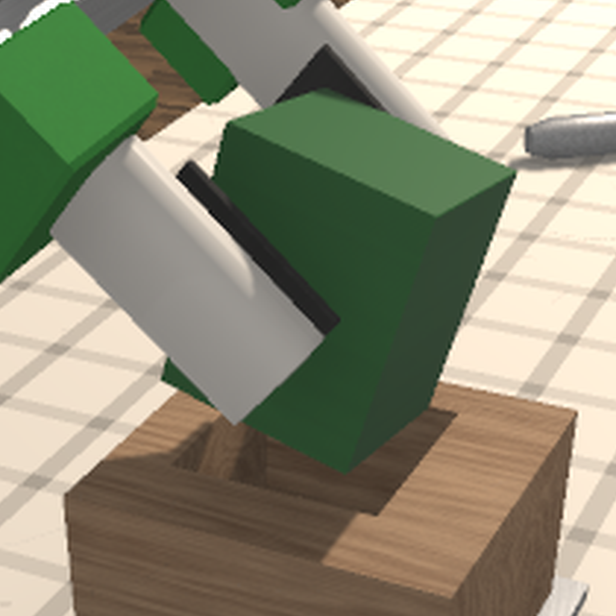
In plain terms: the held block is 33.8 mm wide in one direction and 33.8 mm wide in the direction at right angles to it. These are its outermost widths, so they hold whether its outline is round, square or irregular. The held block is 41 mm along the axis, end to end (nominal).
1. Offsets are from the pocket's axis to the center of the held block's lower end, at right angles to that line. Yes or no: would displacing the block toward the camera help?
No

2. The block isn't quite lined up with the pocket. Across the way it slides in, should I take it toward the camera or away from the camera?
away

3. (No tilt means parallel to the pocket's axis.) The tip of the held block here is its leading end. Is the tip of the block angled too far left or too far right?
Too far left

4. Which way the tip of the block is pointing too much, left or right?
It points too much to the left.

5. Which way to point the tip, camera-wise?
Away from the camera.

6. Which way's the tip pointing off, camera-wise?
Toward the camera.

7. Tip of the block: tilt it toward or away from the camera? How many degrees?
Away, 2°

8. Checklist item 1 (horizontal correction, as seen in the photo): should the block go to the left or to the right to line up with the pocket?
Right
